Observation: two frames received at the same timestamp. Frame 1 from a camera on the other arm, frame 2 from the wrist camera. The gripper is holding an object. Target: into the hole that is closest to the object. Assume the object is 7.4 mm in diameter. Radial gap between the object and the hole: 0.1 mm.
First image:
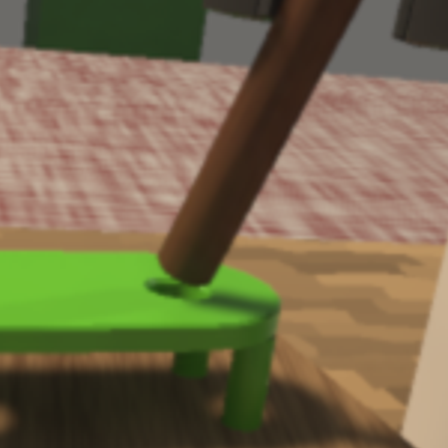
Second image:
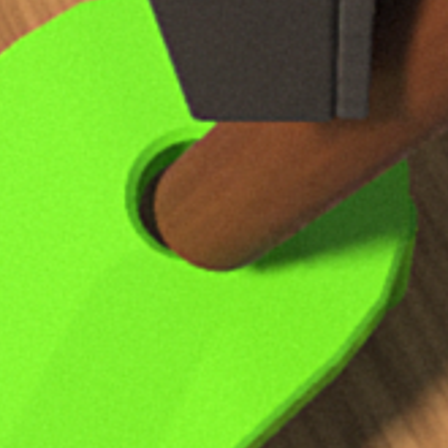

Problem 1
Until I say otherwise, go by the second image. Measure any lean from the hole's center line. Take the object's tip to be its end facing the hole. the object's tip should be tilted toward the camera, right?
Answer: yes
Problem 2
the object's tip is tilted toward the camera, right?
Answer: no
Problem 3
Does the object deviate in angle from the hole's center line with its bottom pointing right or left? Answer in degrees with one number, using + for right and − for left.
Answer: -19
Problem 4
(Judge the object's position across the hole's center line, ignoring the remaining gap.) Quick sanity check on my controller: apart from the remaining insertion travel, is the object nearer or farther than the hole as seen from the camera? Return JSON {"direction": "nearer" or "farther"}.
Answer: {"direction": "nearer"}
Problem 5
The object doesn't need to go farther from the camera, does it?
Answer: Yes, it does.
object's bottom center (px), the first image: (183,270)
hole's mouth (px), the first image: (178,288)
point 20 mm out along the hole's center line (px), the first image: (203,119)
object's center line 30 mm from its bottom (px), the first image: (303,38)
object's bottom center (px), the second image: (214,212)
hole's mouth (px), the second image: (197,193)
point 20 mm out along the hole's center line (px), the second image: (175,44)
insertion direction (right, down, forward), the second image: [0.00, 0.35, 0.94]
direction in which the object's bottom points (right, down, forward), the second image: [-0.35, 0.24, 0.91]
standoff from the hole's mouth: 3.0 mm
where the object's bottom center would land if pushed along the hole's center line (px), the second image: (216,230)
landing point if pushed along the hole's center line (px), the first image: (180,294)
